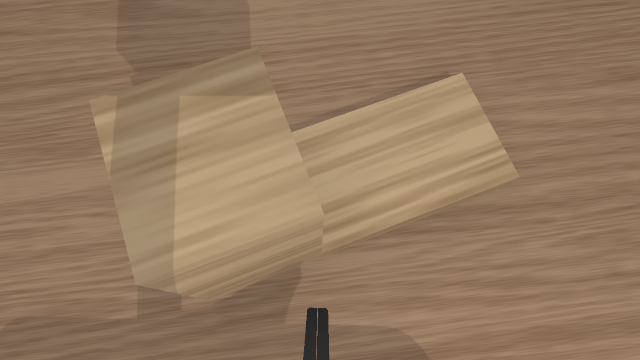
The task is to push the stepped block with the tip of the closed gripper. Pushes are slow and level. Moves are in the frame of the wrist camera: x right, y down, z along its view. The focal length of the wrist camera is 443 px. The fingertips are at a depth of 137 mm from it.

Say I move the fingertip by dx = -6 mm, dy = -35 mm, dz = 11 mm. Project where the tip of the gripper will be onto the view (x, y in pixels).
(300, 202)

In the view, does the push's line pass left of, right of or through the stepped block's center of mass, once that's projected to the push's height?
Right of it

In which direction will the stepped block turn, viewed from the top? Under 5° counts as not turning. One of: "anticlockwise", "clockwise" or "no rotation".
anticlockwise

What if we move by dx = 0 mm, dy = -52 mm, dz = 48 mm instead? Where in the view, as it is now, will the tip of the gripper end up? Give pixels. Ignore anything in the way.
(318, 156)

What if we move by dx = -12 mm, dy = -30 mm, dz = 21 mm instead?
(284, 213)

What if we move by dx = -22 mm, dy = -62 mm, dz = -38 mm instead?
(218, 94)

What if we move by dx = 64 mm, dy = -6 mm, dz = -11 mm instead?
(543, 308)

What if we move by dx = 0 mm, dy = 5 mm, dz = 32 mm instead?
(317, 304)

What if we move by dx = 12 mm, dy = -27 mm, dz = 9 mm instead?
(353, 225)
